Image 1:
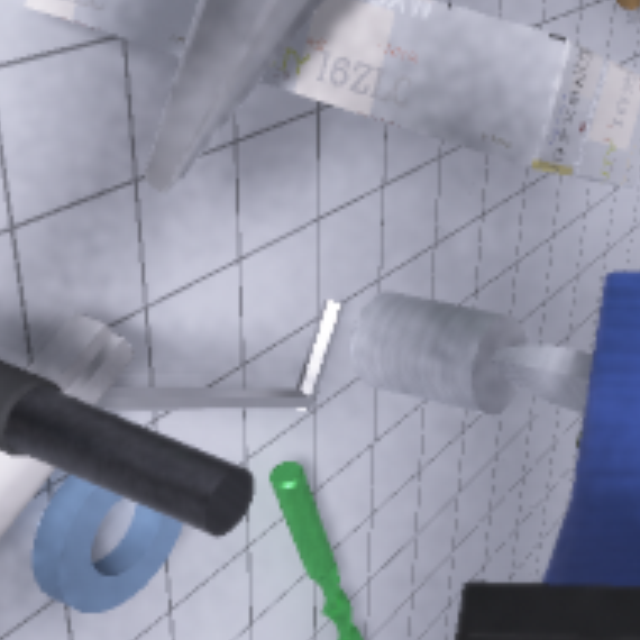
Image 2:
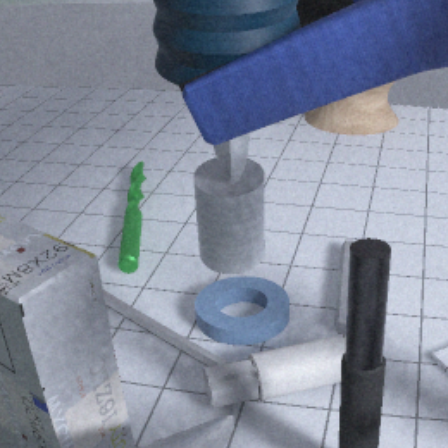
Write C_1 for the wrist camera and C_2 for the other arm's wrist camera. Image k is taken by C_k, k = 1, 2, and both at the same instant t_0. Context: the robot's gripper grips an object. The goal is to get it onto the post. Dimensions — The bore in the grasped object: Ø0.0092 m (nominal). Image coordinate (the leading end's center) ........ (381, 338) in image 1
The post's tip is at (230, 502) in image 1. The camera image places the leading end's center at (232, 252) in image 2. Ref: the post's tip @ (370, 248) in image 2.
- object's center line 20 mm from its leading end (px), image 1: (507, 366)
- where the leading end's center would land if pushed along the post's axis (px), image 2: (232, 264)
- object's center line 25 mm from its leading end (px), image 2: (228, 148)
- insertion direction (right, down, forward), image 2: [-0.06, 0.88, 0.48]
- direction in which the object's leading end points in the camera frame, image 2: [-0.10, 0.77, 0.63]
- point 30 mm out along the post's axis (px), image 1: (444, 592)
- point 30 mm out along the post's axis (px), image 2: (378, 115)

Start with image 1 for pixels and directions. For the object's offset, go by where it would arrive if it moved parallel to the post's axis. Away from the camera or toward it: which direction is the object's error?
Away from the camera.

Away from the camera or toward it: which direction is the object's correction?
Toward the camera.
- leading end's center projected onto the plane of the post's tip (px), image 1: (364, 332)

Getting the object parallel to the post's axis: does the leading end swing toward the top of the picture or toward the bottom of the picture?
up

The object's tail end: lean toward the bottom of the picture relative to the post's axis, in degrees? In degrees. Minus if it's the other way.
-6
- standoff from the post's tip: 2.7 mm

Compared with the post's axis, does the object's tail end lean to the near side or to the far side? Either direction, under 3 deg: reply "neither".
near side

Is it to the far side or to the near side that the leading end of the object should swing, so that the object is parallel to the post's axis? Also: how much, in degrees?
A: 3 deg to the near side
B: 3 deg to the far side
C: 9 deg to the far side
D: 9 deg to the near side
D
